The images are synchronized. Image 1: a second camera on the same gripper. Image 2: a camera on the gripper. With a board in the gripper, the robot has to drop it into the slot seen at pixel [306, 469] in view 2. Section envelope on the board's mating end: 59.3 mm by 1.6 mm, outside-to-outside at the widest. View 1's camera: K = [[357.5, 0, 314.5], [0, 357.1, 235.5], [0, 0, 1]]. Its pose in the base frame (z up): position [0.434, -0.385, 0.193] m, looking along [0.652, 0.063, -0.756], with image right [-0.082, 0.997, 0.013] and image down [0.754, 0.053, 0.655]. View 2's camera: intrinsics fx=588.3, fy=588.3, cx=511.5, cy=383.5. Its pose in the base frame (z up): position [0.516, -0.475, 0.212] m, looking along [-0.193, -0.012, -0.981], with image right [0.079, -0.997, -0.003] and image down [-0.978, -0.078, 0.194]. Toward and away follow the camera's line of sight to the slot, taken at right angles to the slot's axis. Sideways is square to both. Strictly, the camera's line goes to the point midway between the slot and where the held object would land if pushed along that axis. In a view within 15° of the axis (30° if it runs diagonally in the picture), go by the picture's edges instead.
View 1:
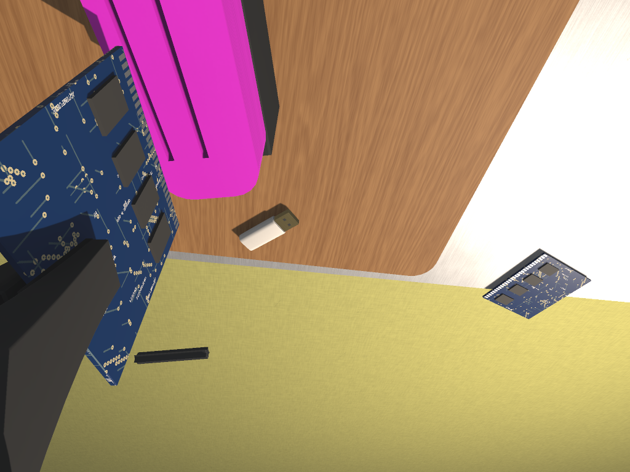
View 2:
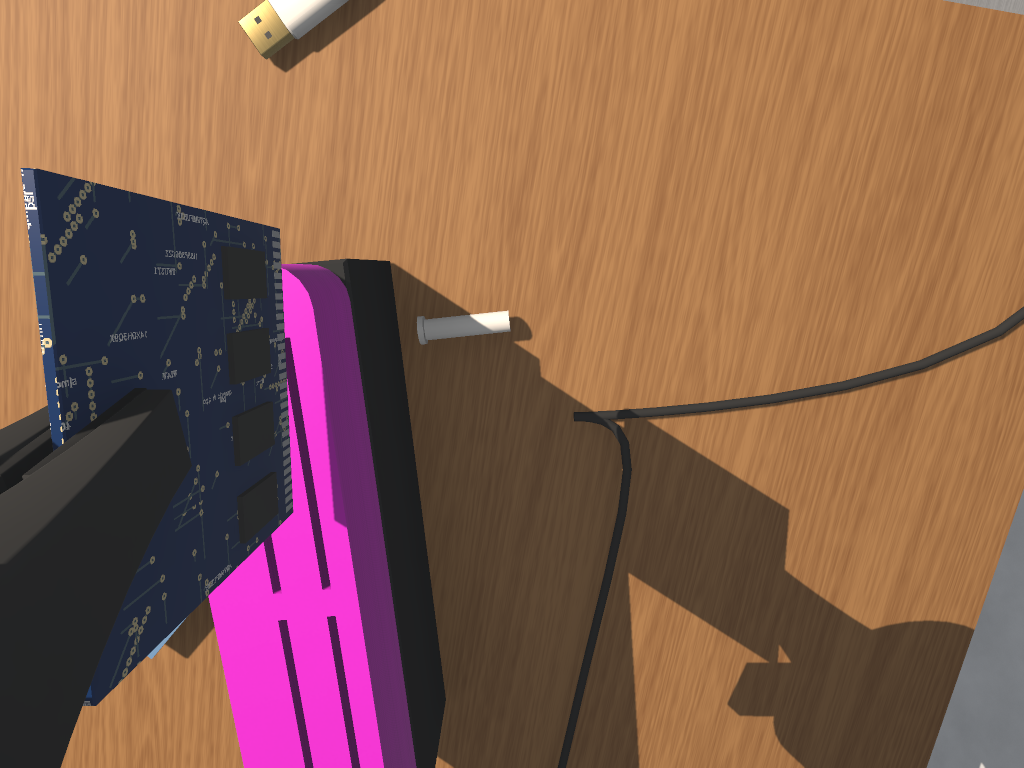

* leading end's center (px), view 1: (153, 151)
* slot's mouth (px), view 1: (134, 66)
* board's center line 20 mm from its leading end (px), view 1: (130, 189)
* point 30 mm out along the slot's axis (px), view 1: (83, 107)
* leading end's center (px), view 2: (283, 375)
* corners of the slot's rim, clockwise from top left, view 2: (280, 340), (290, 339), (330, 587), (322, 588)
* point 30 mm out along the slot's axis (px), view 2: (248, 526)
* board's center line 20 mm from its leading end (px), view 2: (237, 392)
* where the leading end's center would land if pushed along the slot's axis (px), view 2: (295, 370)
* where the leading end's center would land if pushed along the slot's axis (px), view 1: (160, 141)
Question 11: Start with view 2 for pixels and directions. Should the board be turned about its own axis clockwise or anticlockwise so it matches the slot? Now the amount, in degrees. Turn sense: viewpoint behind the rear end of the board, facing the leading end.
6 deg anticlockwise
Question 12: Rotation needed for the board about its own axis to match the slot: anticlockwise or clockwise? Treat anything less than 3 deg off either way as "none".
anticlockwise
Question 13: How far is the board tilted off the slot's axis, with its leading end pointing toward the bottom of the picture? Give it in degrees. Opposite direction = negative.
2
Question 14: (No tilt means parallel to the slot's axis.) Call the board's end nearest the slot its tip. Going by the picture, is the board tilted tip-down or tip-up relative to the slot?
tip-down
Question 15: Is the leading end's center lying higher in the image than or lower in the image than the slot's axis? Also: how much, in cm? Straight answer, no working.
2.3 cm higher
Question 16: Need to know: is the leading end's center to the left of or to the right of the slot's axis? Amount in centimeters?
0.1 cm left
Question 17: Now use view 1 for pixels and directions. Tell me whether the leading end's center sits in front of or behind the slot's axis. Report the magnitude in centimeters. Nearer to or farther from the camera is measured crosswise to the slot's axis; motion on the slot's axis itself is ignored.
1.4 cm behind
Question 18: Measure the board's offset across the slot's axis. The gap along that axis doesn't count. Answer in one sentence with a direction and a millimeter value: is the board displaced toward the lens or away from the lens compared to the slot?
It is displaced 14 mm away from the lens.
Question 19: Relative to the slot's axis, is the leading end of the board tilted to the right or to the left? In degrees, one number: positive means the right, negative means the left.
-2
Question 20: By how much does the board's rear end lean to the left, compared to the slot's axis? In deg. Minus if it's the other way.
-2
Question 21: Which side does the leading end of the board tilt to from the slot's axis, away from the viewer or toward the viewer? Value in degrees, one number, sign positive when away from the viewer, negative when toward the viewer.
-1
